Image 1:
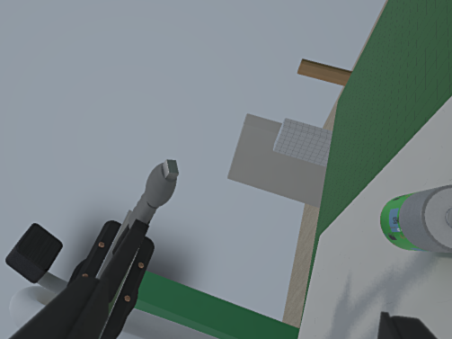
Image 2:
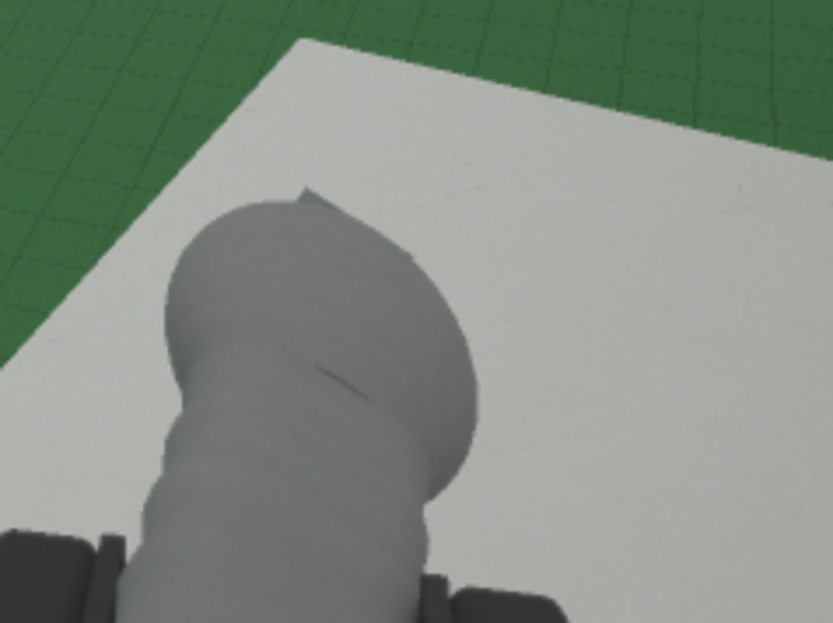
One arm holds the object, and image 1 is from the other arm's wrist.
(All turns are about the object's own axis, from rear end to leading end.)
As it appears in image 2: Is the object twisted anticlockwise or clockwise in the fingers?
Clockwise
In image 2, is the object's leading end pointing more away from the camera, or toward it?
Away
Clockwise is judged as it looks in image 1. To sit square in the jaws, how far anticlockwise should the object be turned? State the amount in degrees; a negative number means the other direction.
-29
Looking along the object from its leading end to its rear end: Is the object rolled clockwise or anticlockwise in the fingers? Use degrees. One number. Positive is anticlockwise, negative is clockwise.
29
